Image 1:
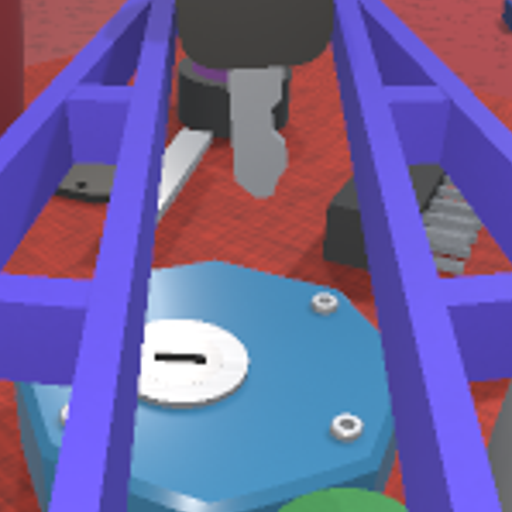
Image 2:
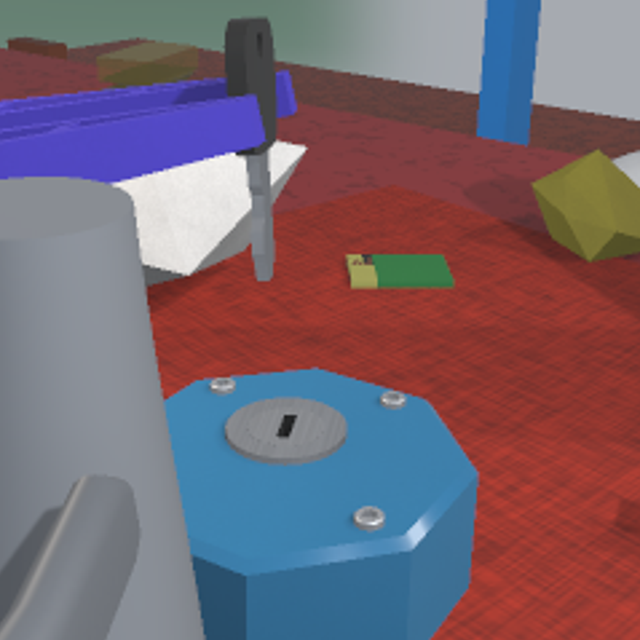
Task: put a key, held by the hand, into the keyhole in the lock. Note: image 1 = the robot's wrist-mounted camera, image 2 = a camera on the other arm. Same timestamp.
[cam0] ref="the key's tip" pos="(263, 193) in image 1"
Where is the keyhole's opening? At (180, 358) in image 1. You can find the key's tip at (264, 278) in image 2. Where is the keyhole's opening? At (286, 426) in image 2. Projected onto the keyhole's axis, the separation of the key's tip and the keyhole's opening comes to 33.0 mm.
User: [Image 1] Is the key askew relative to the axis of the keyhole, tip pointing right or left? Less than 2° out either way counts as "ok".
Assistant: Right
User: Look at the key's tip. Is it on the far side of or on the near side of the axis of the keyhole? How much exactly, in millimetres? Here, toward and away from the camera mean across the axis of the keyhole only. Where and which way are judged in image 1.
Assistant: 1.5 mm to the near side
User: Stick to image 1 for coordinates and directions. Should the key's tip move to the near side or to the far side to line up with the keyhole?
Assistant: Far side
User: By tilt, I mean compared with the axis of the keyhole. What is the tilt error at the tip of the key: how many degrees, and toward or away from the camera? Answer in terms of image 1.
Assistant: 5° away from the camera
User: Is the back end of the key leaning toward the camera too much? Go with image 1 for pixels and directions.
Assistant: Yes
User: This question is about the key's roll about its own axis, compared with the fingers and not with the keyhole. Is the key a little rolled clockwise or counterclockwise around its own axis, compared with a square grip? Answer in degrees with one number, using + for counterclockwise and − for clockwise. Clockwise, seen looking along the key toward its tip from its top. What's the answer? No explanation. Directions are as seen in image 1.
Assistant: 0
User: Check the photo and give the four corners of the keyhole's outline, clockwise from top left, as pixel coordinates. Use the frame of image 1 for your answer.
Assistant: (155, 352), (205, 355), (205, 364), (154, 361)
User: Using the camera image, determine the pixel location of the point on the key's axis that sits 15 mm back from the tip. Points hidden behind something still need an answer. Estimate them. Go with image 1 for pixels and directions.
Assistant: (259, 100)
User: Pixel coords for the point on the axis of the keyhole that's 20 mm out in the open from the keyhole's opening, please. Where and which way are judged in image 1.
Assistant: (182, 258)
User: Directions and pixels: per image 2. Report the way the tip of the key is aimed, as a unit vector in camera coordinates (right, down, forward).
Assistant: [0.03, 0.96, 0.26]
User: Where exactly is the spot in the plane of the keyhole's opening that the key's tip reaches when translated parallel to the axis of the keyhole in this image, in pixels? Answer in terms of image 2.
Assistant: (265, 457)
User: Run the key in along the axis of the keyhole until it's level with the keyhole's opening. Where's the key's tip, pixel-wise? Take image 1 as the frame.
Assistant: (250, 367)
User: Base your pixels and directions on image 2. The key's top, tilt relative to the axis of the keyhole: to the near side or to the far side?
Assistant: Far side
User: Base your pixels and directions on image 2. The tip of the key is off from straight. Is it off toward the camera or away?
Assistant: toward
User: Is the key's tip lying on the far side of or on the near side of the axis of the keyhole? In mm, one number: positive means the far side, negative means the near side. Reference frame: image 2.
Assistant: -10.7
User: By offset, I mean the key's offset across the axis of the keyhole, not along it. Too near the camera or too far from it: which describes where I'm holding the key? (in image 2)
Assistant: Too near the camera.
